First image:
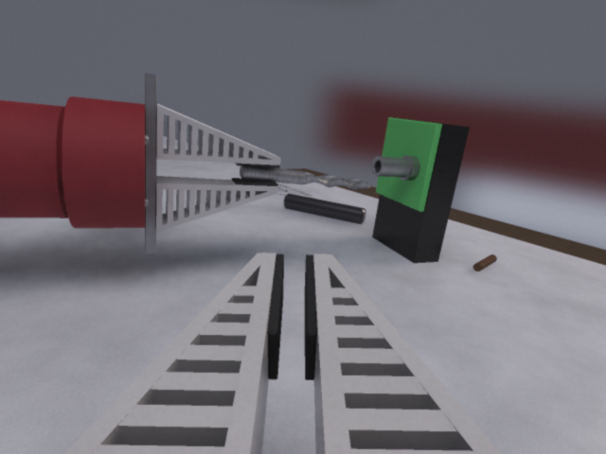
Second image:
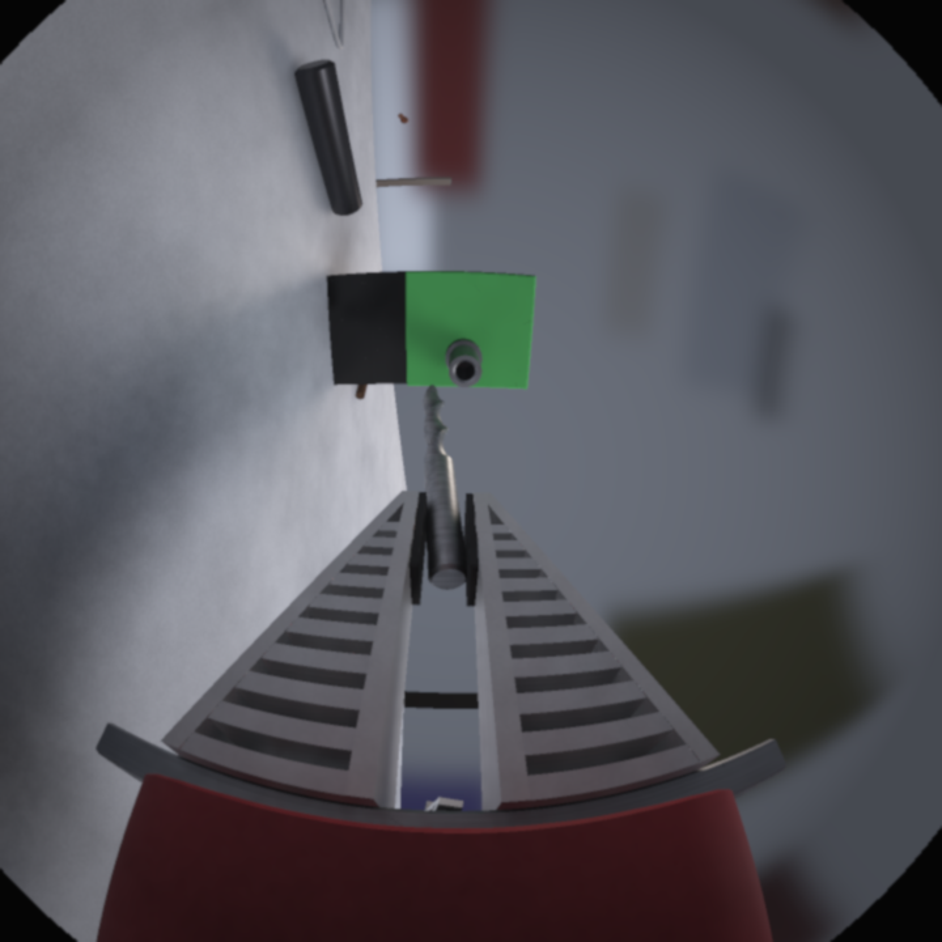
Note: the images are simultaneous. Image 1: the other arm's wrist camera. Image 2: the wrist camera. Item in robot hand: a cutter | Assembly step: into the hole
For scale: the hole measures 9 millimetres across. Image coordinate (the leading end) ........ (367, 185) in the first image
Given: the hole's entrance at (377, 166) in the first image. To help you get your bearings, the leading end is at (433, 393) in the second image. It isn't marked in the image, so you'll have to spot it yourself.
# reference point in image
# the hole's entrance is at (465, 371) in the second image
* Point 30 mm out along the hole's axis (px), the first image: (341, 164)
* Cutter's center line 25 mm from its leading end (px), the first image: (339, 182)
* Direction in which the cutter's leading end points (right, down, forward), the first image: [0.87, 0.04, 0.50]
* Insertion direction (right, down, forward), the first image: [0.92, -0.01, 0.40]
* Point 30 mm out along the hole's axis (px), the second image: (467, 392)
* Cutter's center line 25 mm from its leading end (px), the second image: (435, 420)
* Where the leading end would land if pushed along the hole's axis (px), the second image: (434, 386)
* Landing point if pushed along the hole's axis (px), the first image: (379, 186)
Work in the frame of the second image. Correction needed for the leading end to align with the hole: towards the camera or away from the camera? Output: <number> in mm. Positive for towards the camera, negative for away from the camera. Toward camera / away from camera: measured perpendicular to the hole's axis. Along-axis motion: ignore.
+7.5
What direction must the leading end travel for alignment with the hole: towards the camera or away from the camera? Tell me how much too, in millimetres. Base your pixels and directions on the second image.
7.5 mm towards
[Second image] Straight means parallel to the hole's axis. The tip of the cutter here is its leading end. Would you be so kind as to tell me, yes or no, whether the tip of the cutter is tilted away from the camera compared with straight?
No
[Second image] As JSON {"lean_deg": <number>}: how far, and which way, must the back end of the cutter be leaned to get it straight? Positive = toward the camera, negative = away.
{"lean_deg": 5}
